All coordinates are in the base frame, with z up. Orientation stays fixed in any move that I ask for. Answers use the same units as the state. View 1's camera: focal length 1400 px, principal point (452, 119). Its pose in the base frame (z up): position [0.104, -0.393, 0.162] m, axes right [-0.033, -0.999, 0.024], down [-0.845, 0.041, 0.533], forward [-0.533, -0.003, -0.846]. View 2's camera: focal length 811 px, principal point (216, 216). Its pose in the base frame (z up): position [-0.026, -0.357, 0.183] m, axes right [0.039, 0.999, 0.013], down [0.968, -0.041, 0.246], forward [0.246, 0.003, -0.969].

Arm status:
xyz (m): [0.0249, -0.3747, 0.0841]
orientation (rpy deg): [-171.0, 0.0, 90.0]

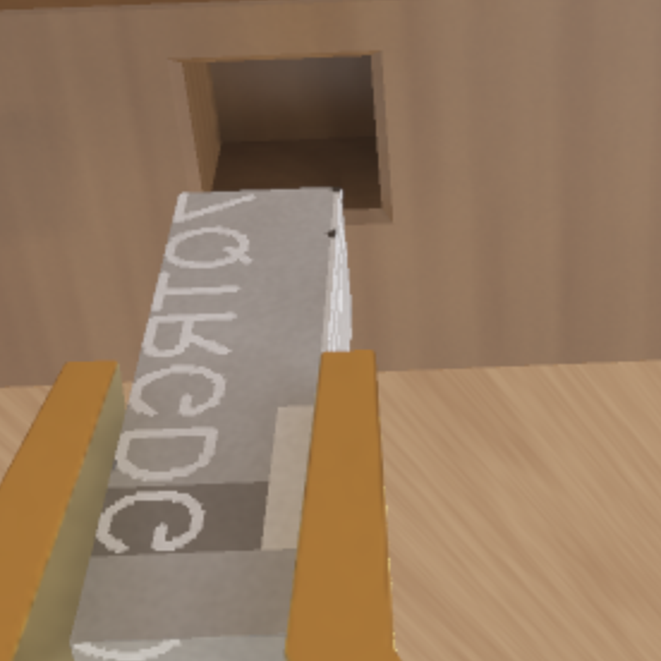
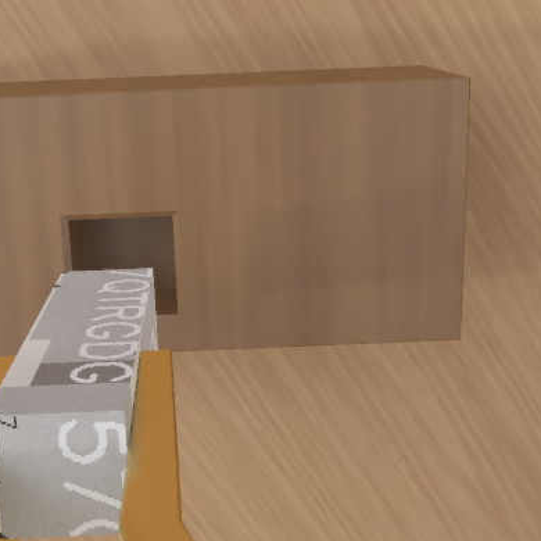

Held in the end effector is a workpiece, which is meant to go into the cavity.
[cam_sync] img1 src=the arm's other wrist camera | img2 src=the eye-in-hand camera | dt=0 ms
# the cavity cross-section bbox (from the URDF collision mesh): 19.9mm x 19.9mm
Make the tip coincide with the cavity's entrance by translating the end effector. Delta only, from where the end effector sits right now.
[-0.0008, 0.0001, -0.0205]

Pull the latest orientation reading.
[-171.0, 0.0, 90.0]

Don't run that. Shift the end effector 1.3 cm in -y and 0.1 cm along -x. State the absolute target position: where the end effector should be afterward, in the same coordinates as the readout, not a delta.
[0.0239, -0.3877, 0.0841]
